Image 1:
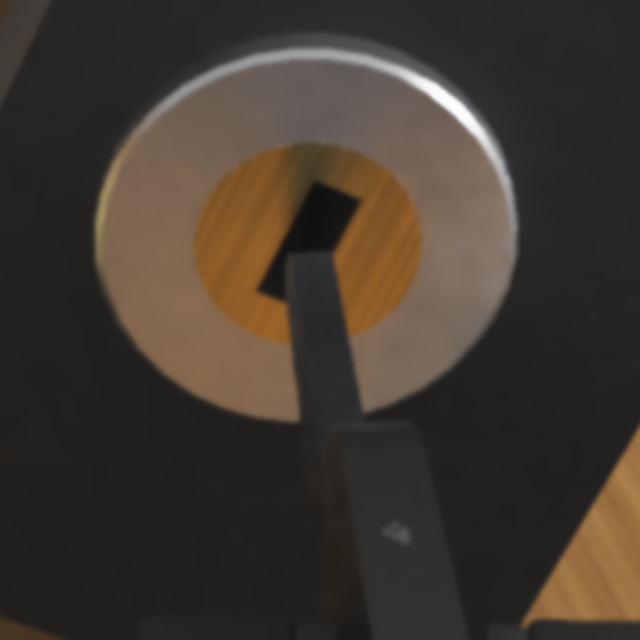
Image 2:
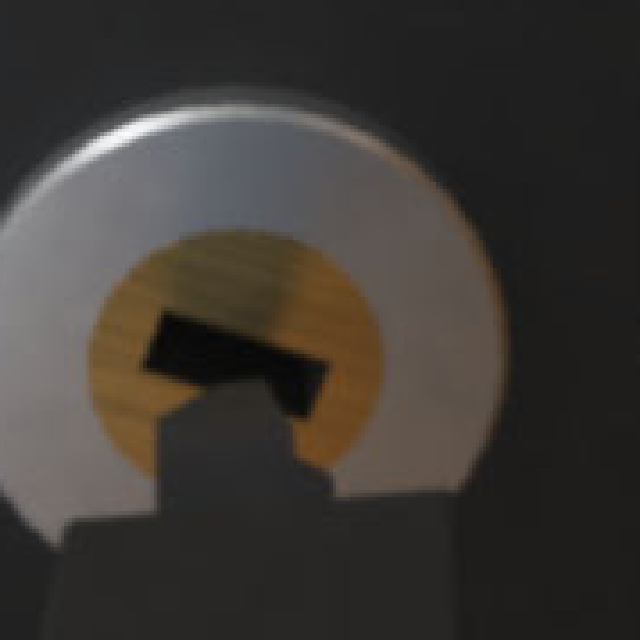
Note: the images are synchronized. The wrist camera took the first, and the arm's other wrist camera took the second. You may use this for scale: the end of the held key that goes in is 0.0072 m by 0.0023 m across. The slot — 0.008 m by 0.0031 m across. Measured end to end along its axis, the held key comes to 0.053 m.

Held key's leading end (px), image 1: [306, 281]
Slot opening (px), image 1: [308, 245]
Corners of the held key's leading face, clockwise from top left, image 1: [285, 265], [326, 263], [326, 296], [285, 298]
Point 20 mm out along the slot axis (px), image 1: [310, 436]
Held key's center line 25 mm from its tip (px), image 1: [353, 564]
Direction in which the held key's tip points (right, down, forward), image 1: [-0.19, -0.38, 0.90]
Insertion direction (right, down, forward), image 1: [-0.11, -0.34, 0.93]
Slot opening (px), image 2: [236, 366]
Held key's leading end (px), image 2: [242, 407]
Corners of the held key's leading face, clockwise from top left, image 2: [214, 384], [264, 378], [269, 429], [219, 435]
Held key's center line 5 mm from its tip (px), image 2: [245, 453]
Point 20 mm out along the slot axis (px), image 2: [232, 603]
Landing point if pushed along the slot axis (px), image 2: [242, 368]
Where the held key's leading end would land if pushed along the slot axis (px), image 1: [305, 249]
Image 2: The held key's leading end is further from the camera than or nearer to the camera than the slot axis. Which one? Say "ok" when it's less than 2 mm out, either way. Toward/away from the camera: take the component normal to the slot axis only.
ok
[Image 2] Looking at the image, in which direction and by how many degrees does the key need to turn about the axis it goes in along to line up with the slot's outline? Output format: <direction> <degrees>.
clockwise 25
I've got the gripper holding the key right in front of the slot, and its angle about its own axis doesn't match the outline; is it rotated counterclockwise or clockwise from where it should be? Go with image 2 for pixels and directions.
It's rotated 25° counterclockwise from where it should be.
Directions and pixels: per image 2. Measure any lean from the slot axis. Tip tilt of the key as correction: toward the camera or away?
As correction, the tip should be tilted 5° toward the camera.
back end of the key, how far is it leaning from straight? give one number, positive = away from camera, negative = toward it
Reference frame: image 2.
-5°
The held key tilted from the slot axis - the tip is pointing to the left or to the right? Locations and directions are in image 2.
Left
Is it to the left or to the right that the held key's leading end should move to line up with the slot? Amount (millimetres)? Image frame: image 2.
0 mm
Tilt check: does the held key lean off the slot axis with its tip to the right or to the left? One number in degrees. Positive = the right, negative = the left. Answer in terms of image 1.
-5
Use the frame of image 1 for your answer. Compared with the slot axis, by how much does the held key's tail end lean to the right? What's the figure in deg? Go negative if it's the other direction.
+5
